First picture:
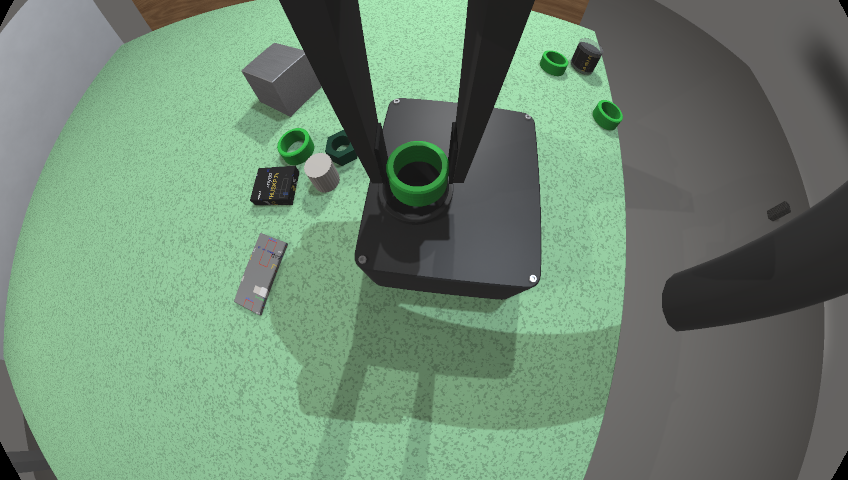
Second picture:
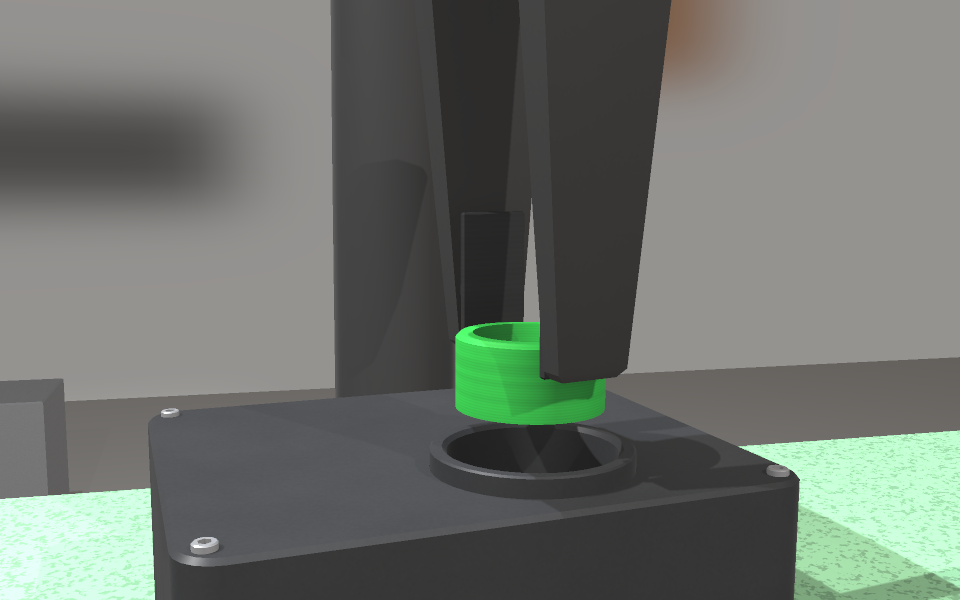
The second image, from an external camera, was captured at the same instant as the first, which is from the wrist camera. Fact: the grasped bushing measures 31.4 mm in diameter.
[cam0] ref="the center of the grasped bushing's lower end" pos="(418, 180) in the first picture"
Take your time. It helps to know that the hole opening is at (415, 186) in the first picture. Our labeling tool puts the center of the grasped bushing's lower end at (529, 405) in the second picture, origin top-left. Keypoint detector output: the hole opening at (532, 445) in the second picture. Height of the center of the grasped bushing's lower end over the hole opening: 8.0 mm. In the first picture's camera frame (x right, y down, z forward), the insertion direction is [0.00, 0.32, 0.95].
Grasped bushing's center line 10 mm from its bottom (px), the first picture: (417, 170)
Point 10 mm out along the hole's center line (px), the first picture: (414, 177)
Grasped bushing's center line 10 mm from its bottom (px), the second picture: (530, 359)
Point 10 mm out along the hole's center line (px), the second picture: (532, 398)
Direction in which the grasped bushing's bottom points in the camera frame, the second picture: [-0.01, 0.99, 0.13]
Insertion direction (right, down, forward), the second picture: [0.00, 0.99, 0.13]
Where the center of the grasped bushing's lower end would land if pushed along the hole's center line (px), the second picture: (529, 442)
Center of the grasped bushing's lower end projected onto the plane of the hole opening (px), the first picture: (418, 187)
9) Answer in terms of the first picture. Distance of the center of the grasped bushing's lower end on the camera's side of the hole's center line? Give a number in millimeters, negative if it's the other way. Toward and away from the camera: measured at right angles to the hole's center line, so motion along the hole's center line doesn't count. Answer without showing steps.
0
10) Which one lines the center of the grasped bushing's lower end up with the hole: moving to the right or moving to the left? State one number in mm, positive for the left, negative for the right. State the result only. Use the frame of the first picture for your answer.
2
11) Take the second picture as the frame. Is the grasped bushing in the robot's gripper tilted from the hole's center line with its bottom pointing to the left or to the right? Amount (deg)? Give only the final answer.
0°
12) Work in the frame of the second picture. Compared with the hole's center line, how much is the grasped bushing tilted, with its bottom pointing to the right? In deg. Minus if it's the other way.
0
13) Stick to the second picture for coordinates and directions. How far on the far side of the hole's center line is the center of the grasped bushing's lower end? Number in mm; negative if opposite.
2
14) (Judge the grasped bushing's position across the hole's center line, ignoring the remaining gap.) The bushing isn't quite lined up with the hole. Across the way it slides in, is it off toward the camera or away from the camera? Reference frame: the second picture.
away
